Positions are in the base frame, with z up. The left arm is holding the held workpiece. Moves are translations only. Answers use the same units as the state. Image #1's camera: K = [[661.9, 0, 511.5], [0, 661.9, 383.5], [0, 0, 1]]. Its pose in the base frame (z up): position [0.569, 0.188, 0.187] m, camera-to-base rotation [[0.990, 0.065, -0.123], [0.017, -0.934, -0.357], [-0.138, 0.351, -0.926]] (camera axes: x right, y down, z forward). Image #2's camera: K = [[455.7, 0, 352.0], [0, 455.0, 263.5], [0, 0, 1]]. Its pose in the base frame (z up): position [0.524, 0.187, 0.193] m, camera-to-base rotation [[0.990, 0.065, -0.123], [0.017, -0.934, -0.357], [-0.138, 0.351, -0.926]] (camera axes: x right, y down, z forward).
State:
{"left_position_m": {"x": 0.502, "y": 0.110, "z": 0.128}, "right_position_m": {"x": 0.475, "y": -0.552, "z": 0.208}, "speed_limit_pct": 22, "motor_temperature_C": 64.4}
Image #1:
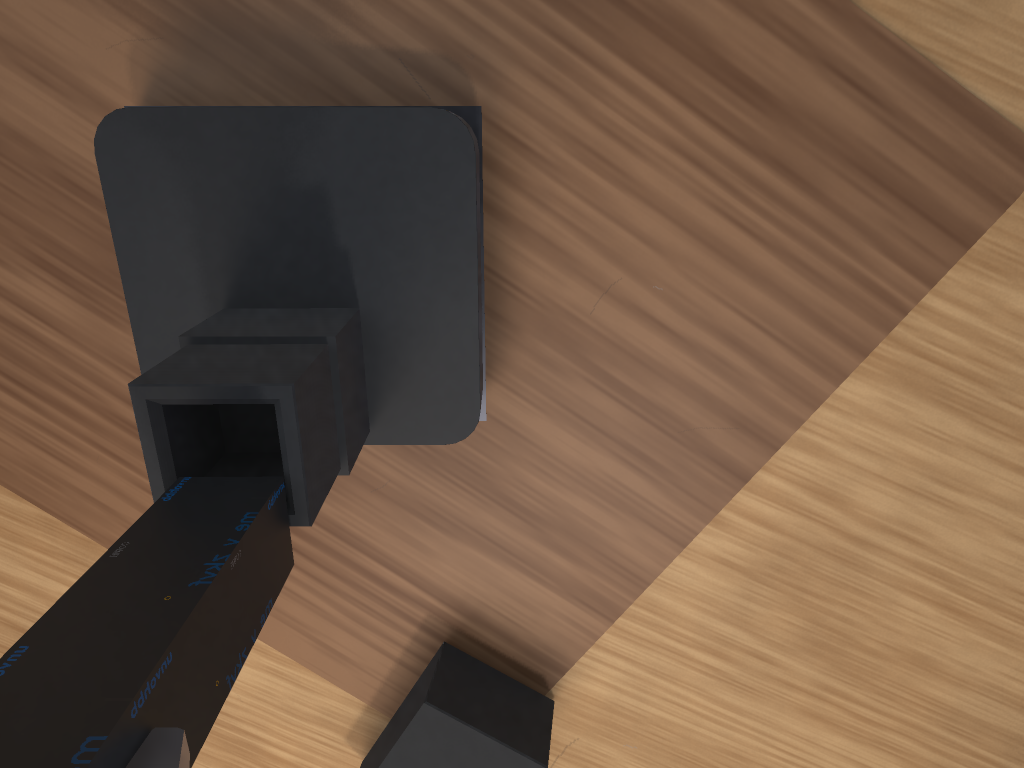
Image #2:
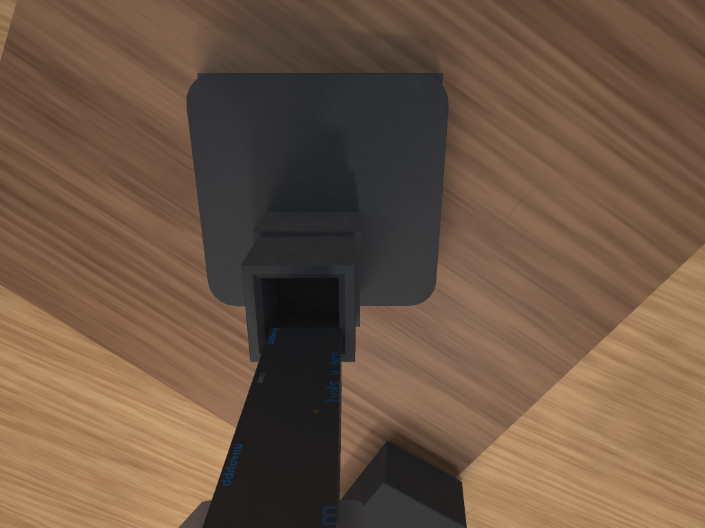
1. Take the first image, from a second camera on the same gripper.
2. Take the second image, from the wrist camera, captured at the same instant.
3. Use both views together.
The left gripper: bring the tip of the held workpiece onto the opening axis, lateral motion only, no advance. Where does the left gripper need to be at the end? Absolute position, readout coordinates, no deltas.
{"x": 0.500, "y": 0.125, "z": 0.128}
